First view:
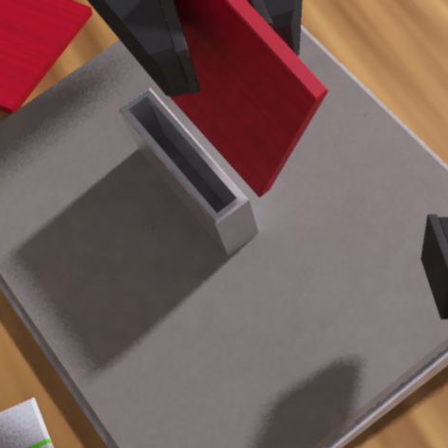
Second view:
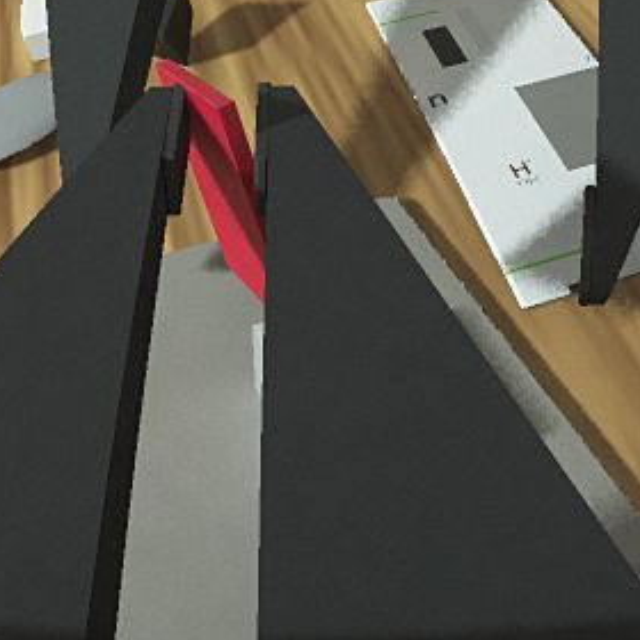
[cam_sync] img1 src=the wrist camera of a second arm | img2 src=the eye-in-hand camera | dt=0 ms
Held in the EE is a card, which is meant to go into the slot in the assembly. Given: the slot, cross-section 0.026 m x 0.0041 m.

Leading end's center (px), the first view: (211, 135)
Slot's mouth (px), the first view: (180, 152)
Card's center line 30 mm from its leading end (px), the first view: (248, 26)
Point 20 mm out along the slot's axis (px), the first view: (152, 83)
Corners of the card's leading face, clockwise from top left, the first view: (154, 81), (165, 73), (269, 190), (259, 198)
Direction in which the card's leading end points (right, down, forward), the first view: [-0.19, 0.27, 0.94]
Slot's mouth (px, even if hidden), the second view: (312, 386)
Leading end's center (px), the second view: (267, 297)
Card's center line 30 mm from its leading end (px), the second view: (195, 95)
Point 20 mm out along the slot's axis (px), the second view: (313, 279)
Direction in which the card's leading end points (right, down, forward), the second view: [0.27, 0.88, 0.40]
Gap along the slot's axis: 11.3 mm
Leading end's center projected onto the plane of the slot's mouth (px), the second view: (269, 355)
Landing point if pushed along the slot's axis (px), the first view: (223, 170)
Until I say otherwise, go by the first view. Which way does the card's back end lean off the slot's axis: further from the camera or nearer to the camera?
Nearer
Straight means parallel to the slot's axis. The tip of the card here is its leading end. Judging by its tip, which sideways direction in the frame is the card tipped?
Left
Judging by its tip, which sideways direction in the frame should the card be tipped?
Right
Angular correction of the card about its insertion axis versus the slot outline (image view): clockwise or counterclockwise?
clockwise
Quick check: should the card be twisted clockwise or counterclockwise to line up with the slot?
clockwise
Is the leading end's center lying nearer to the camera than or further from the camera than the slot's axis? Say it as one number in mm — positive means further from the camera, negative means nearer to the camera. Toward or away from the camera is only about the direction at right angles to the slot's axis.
-6.1
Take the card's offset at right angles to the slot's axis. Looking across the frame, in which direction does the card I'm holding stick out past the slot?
To the right.
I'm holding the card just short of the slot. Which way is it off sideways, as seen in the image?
Right.
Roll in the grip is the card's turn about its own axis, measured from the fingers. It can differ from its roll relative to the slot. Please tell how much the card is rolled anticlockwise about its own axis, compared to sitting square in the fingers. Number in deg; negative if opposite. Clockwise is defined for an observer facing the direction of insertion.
25
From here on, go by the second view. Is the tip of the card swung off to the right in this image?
Yes.
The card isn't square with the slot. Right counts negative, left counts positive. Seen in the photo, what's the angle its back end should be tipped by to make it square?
-16°
